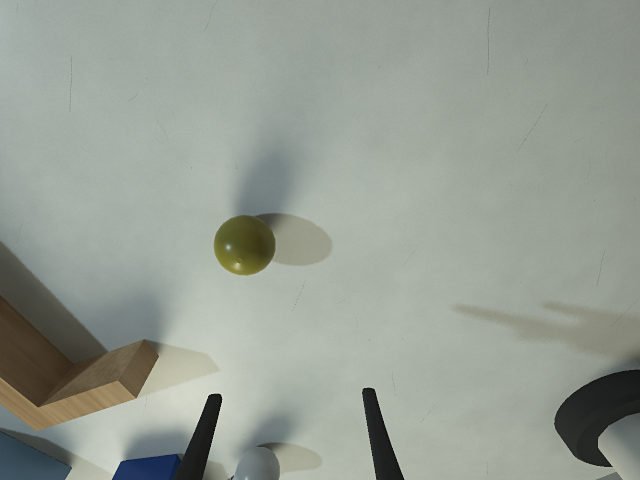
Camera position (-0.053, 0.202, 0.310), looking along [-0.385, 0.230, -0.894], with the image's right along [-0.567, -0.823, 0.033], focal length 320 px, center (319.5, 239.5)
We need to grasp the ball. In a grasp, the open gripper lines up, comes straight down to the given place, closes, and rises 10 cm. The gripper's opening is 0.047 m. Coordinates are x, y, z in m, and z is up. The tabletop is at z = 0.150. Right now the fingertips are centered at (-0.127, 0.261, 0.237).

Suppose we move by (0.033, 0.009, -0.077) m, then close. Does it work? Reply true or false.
true
